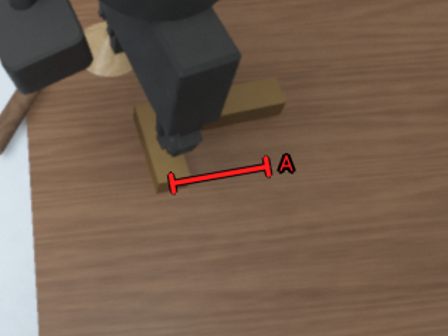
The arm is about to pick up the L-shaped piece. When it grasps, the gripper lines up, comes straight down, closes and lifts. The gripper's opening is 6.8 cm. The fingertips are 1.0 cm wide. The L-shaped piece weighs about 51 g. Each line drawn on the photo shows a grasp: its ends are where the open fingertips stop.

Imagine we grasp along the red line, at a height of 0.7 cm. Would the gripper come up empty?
Yes
